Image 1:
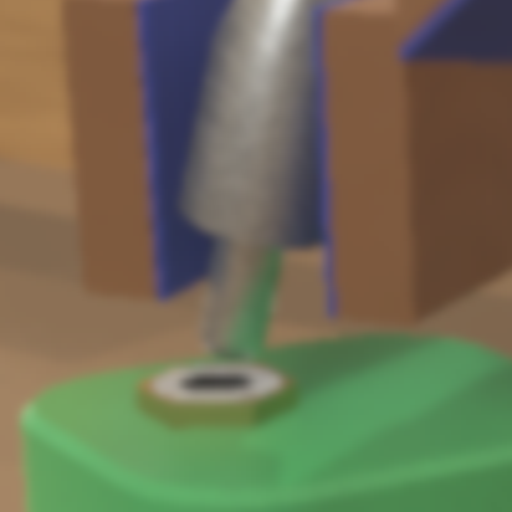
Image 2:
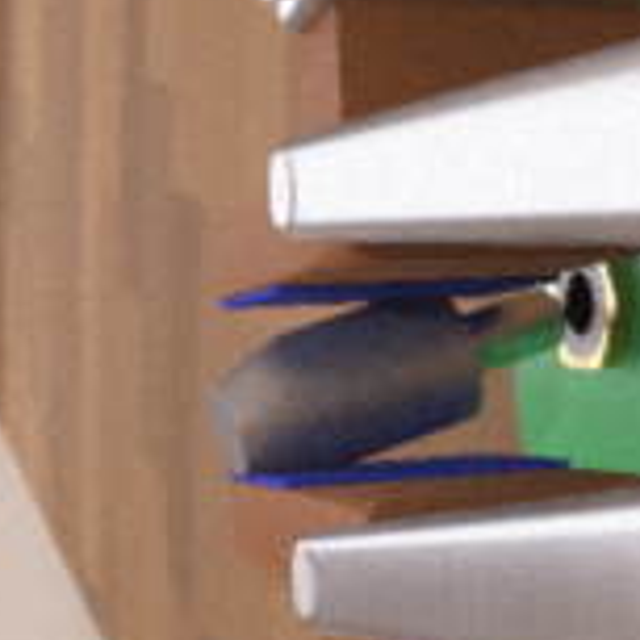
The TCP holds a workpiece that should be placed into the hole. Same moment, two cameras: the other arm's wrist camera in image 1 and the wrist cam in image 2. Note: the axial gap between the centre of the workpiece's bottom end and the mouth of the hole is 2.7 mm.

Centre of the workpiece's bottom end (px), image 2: (555, 315)
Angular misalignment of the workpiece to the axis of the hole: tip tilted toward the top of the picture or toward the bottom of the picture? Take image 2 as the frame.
Up
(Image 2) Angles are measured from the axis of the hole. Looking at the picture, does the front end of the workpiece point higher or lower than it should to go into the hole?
higher
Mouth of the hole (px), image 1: (216, 382)
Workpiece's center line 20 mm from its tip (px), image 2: (353, 385)
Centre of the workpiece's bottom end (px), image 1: (228, 349)
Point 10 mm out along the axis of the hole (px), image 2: (477, 308)
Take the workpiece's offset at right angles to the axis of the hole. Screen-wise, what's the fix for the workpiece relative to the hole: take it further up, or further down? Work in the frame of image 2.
Take it further up on the screen.
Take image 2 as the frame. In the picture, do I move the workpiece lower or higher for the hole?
Move it higher in the picture.
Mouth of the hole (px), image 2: (580, 303)
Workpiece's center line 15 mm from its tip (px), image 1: (267, 172)
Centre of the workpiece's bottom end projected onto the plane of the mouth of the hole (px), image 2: (583, 313)
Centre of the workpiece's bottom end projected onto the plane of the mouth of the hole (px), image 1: (229, 382)
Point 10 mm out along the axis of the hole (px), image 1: (211, 260)
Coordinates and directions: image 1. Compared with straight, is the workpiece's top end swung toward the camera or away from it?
The top end is swung toward the camera.
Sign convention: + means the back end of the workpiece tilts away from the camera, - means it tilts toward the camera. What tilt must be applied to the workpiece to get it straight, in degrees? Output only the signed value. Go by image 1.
+6.7
